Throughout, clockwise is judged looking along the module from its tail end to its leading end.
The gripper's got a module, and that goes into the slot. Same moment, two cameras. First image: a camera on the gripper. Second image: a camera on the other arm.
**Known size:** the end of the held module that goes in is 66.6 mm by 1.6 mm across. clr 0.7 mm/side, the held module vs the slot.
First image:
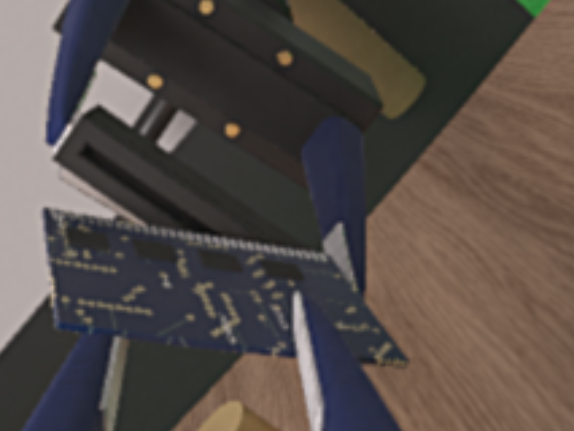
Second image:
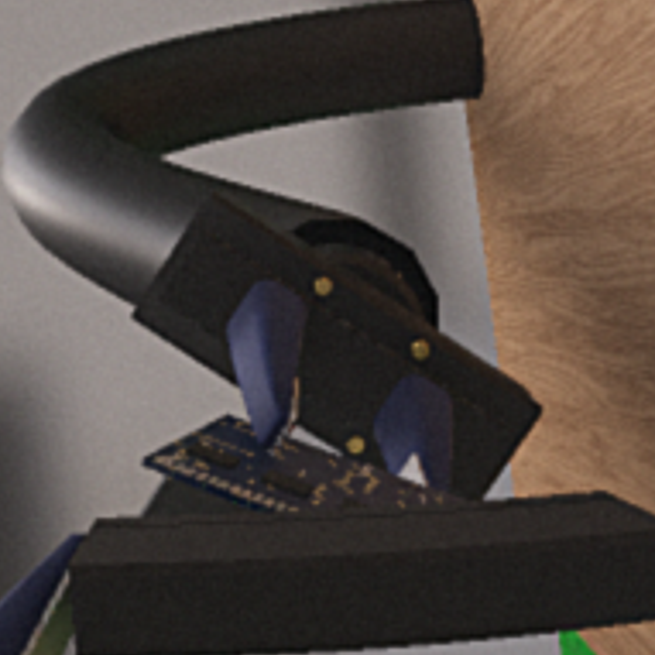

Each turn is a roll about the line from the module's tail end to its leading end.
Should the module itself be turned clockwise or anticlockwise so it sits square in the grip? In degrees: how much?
anticlockwise, 17°
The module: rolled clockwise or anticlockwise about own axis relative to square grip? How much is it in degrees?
clockwise, 17°
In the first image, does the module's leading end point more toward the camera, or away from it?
away
